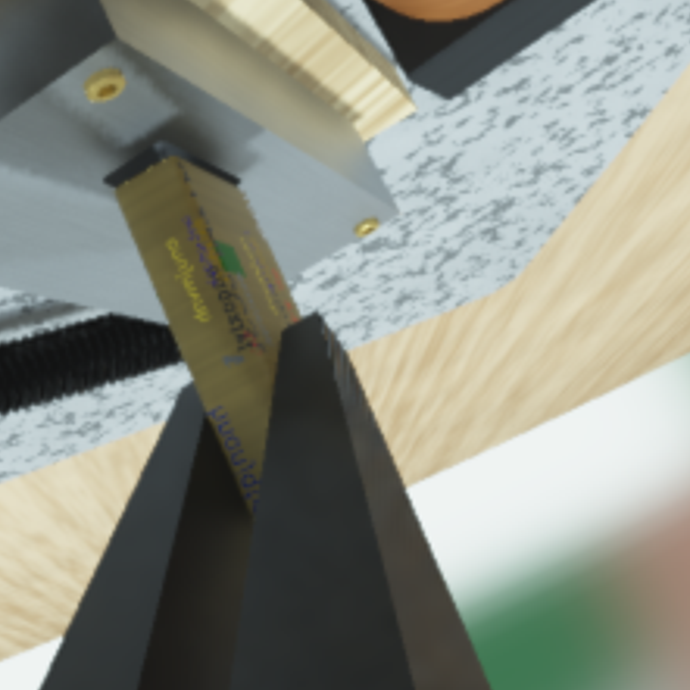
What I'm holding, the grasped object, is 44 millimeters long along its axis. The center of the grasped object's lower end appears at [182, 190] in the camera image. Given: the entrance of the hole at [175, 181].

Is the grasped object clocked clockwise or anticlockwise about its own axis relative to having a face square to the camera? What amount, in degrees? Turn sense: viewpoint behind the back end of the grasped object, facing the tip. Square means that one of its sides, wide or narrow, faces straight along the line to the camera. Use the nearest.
anticlockwise, 18°
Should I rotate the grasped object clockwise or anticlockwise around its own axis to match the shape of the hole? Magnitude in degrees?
anticlockwise, 2°
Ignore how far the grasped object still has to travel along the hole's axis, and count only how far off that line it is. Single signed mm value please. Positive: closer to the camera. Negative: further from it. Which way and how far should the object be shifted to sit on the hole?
-3.1
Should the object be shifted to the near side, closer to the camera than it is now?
No
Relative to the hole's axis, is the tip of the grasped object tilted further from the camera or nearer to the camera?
nearer
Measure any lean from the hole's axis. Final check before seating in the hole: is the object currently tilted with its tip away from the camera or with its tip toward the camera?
It is tilted with its tip 3° toward the camera.
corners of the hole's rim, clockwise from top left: [97, 181], [161, 139], [245, 181], [188, 217]
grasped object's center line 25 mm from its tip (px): [258, 363]
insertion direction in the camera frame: [-0.40, -0.86, 0.30]
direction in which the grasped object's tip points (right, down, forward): [-0.40, -0.88, 0.26]
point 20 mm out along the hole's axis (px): [235, 311]
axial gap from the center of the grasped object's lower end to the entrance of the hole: 3.0 mm
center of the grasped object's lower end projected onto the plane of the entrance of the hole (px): [173, 171]
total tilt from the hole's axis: 3°
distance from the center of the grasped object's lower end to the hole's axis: 3.1 mm
